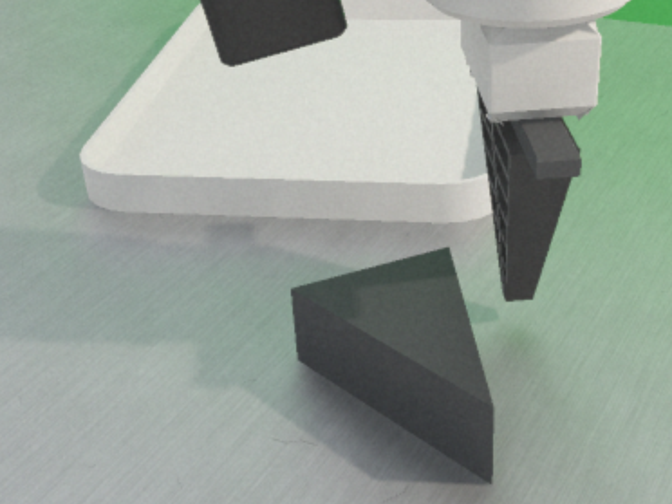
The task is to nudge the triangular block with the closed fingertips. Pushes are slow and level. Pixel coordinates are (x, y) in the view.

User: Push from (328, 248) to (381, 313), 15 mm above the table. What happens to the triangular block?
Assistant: It slides along with almost no turn.
